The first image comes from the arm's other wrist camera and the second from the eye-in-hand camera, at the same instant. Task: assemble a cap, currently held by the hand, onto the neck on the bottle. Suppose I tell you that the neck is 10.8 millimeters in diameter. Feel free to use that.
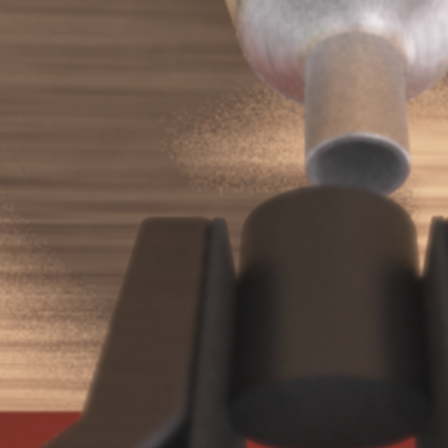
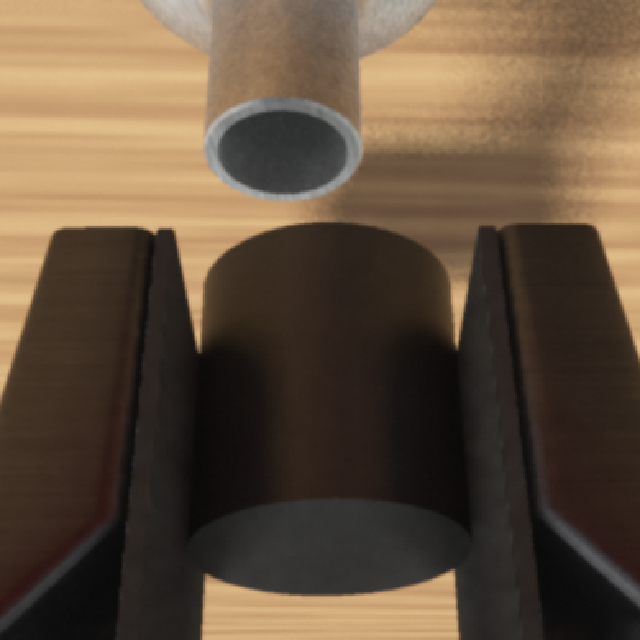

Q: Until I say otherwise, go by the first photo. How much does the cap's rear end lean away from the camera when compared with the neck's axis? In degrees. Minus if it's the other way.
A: -1
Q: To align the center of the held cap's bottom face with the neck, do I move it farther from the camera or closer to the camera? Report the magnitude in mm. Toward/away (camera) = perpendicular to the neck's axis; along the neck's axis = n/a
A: farther, 2 mm
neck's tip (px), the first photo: (357, 171)
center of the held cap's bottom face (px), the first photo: (329, 238)
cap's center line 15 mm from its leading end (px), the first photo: (330, 390)
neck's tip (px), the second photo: (283, 154)
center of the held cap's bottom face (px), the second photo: (327, 290)
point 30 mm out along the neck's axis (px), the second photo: (274, 591)
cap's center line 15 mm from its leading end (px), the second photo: (329, 512)
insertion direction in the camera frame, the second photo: [-0.03, -0.82, 0.57]
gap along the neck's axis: 10 mm
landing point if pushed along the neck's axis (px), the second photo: (326, 173)
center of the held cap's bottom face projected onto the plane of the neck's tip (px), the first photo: (328, 157)
